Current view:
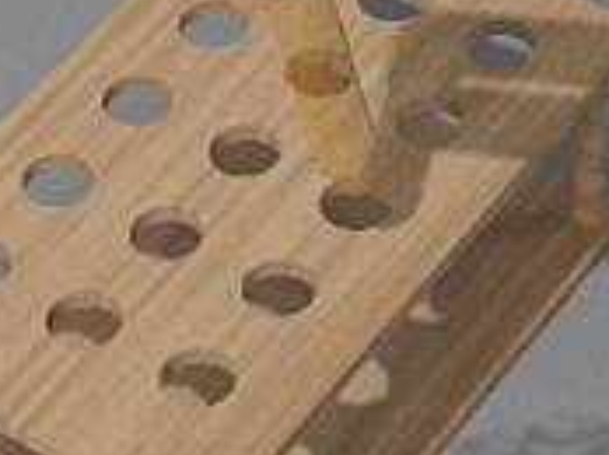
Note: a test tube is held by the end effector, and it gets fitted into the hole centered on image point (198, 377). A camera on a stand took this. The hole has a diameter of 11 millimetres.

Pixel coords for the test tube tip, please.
(358, 189)

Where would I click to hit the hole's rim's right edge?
(237, 375)

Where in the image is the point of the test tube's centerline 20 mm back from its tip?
(329, 96)

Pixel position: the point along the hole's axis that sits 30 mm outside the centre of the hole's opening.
(184, 229)

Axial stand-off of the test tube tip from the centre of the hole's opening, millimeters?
12 mm

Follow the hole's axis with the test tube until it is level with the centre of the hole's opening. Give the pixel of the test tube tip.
(360, 248)

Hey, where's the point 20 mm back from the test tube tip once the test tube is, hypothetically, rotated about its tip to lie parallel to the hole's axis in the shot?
(355, 87)

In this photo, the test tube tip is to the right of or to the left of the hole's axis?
Right

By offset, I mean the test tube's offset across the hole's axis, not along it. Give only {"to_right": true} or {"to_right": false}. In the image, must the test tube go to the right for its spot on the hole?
{"to_right": false}

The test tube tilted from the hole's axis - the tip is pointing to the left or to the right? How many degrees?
Right, 10°

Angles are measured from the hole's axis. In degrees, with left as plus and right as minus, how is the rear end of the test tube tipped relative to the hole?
+10°

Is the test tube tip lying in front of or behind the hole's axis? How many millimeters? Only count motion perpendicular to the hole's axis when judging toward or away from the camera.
Behind, 22 mm

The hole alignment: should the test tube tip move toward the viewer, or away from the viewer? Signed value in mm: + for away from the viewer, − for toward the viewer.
-22

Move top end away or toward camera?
away

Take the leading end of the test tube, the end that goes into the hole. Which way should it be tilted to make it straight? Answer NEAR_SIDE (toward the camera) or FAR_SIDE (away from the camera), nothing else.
NEAR_SIDE
